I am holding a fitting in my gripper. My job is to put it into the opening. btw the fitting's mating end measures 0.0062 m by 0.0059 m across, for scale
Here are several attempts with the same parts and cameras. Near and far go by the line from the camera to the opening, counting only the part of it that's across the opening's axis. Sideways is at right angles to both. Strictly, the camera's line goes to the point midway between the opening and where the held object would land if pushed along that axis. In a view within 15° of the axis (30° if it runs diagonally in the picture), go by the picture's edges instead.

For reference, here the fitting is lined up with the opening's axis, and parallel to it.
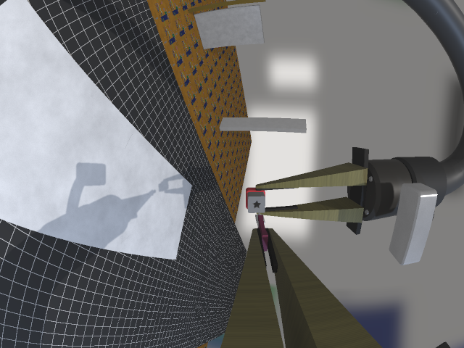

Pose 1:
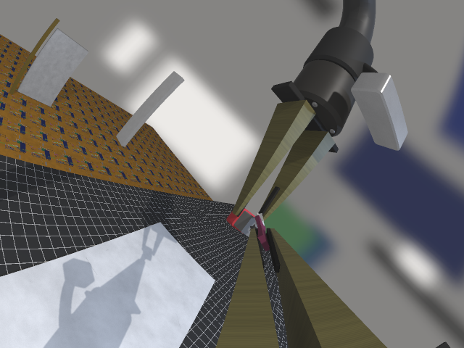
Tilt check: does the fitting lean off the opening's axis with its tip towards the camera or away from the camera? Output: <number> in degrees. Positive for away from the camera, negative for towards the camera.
23
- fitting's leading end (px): x=258, y=215
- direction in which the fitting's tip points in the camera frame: [0.04, -0.21, 0.98]

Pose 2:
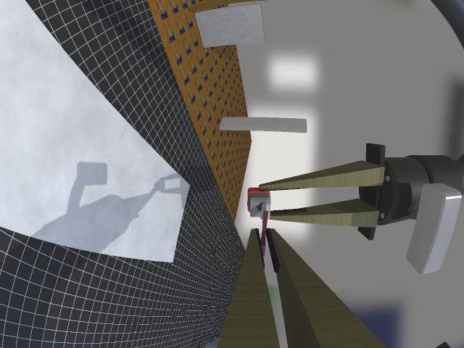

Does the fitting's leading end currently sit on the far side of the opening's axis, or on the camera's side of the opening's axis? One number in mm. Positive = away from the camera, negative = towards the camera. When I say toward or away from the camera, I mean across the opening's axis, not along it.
-1.2

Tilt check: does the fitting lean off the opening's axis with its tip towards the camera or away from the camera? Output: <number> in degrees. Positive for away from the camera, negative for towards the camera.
-18
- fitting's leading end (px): x=266, y=205
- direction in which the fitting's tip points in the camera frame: [0.18, -0.55, 0.81]

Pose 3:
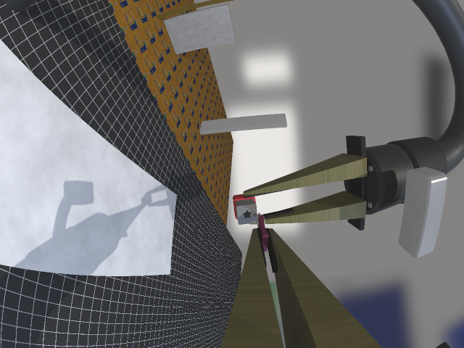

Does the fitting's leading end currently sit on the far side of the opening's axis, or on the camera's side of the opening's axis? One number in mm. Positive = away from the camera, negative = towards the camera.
4.3
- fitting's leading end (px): x=259, y=215
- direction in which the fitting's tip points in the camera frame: [0.04, -0.21, 0.98]
